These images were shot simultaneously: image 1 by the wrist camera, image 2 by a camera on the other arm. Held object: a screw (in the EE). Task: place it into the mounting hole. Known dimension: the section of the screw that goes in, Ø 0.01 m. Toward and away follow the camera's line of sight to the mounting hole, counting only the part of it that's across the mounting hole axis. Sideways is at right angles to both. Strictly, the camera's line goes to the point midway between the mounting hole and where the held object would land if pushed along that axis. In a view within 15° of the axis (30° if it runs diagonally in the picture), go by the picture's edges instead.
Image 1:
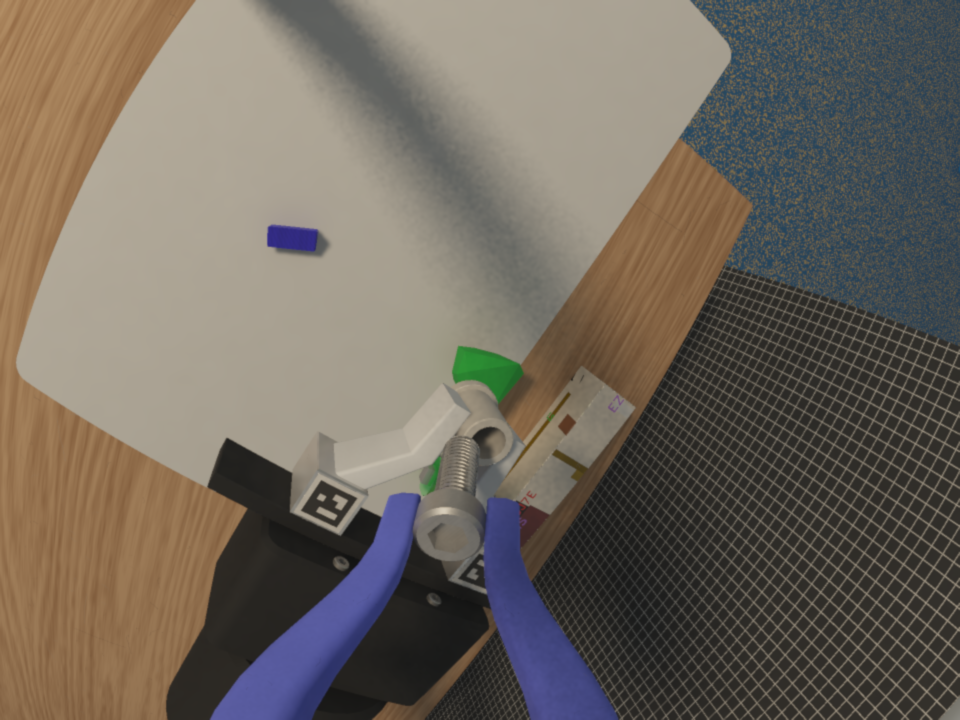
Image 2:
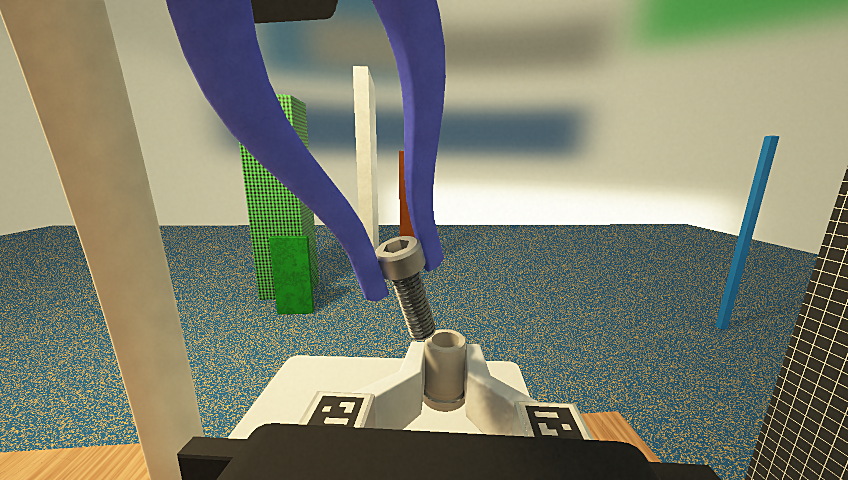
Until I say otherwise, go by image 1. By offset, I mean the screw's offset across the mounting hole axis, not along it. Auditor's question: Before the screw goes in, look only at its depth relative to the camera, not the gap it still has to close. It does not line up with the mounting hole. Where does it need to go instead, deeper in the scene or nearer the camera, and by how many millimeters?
Deeper in the scene, 5.3 mm
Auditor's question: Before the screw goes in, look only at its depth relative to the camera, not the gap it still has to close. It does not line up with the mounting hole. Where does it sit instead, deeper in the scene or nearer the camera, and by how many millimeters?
Nearer the camera, 5.3 mm
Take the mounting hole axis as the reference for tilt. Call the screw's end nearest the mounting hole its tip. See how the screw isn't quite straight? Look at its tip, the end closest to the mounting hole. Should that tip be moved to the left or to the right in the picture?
Left
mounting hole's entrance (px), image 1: (488, 443)
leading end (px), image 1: (461, 450)
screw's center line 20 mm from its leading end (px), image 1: (455, 493)
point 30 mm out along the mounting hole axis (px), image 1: (521, 503)
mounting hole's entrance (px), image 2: (445, 339)
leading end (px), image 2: (423, 331)
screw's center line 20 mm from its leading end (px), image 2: (409, 287)
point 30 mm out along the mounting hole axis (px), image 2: (447, 265)
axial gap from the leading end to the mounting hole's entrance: 5.3 mm
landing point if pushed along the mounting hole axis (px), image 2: (423, 344)
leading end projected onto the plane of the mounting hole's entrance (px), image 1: (457, 440)
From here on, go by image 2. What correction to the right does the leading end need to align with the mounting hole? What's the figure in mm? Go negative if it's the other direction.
8.4
